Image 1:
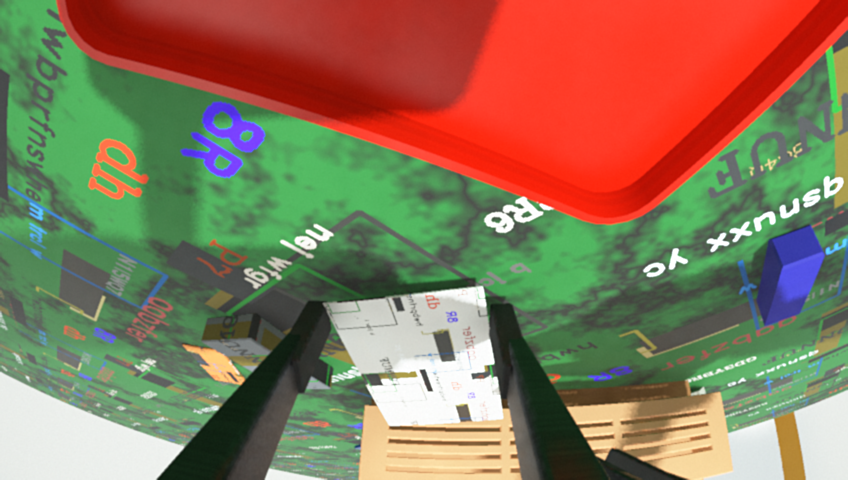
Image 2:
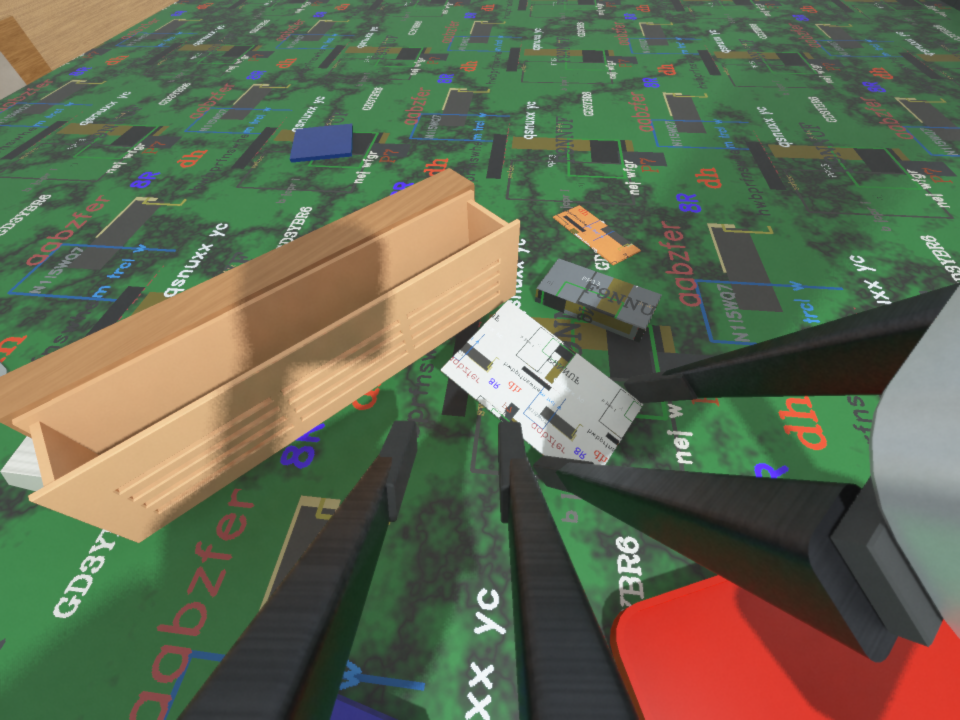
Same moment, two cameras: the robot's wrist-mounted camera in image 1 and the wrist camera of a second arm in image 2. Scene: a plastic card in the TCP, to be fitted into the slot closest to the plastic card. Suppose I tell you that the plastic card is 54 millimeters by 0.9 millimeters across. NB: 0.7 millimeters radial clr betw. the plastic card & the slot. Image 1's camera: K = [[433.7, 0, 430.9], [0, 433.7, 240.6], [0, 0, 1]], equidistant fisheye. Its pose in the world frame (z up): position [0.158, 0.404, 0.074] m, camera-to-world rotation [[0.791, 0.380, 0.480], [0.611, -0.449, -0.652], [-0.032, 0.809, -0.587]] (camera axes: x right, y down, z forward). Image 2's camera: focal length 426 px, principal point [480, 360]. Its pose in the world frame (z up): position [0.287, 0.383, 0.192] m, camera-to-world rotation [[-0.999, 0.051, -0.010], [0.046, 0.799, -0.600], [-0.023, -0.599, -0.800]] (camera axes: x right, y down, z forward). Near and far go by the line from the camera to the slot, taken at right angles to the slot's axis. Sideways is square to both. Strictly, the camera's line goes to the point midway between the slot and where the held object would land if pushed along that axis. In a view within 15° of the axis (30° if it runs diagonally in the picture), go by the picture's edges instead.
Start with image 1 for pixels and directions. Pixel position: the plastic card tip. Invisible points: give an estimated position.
[445, 422]

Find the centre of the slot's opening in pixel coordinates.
[444, 428]

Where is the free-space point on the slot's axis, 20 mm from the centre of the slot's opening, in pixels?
[445, 420]

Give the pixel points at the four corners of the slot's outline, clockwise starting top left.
[389, 424], [499, 426], [500, 430], [389, 428]

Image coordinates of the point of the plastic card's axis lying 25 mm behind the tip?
[435, 395]

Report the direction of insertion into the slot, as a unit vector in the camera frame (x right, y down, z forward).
[0.01, 0.59, 0.81]

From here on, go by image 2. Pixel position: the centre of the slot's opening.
[459, 318]

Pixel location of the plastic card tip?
[476, 333]

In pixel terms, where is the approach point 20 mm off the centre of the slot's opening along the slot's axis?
[484, 340]

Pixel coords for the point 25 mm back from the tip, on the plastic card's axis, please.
[515, 364]

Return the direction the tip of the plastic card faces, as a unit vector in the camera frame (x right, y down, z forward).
[-0.77, -0.62, 0.14]

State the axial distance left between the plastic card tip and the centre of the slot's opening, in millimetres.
13

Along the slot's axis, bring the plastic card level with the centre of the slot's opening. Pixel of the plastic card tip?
[459, 318]

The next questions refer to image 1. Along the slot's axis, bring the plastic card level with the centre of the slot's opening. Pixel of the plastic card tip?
[444, 427]

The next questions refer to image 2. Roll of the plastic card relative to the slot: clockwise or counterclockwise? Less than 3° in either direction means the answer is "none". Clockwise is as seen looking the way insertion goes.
none

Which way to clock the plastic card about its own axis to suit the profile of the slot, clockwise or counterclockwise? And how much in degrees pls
1° clockwise

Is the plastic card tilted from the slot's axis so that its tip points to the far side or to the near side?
Near side

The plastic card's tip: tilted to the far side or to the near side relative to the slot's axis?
Near side

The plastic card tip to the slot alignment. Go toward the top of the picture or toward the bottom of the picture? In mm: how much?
0 mm

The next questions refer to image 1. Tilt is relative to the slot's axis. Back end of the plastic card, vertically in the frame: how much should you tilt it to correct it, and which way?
16°, down

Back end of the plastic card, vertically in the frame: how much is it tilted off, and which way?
16°, up

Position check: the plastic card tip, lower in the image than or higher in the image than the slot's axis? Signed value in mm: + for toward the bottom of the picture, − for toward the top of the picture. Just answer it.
0
